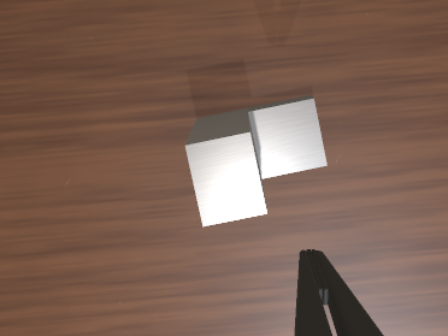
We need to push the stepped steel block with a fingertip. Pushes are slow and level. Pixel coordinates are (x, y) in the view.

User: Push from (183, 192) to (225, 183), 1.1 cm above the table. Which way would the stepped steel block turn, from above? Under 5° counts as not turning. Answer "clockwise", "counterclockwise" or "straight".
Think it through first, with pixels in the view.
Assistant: In the view, it goes mostly right.
The center of mass is at (240, 155). Projected to the push's height, it's at (240, 147).
The push's line passes below the center of mass.
Pushing right, below the center of mass, turns it counterclockwise.
Answer: counterclockwise
